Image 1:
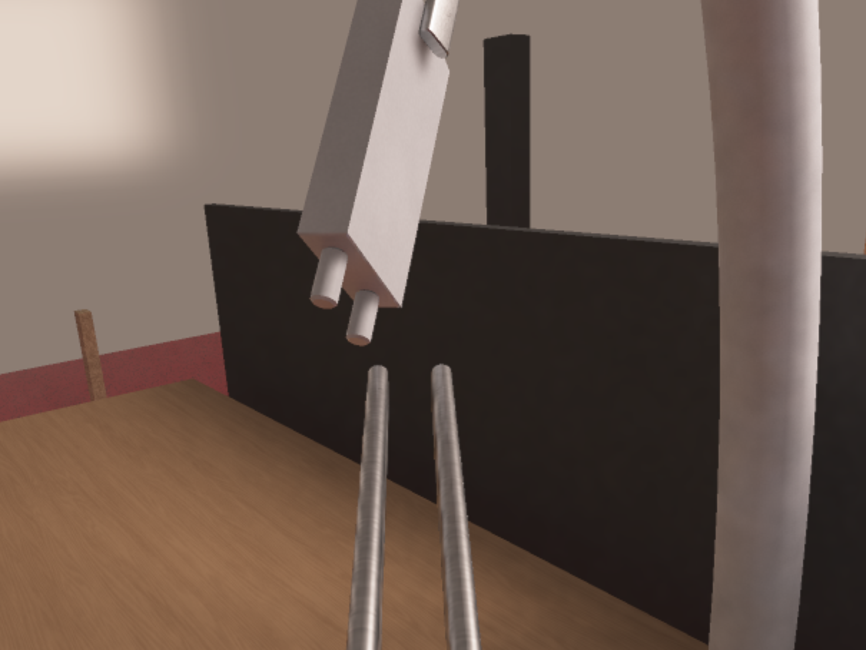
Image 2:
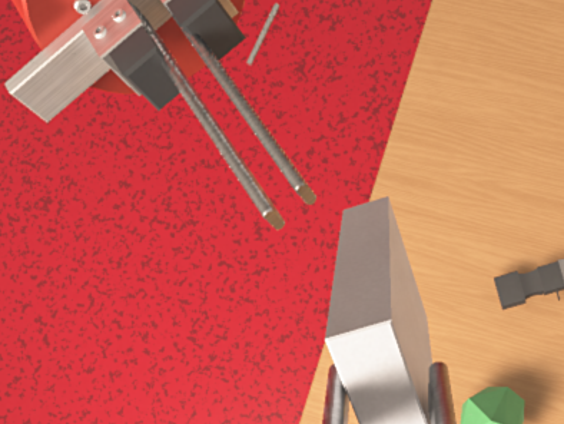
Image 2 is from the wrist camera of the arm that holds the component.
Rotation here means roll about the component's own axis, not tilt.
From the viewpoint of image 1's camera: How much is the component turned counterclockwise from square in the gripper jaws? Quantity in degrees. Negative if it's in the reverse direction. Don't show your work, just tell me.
-17
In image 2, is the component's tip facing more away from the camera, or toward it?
away
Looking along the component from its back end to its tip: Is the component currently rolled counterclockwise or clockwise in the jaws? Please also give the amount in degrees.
17° counterclockwise
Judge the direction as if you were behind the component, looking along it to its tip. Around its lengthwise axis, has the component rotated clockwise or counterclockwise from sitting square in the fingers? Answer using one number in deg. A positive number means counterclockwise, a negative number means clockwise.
17
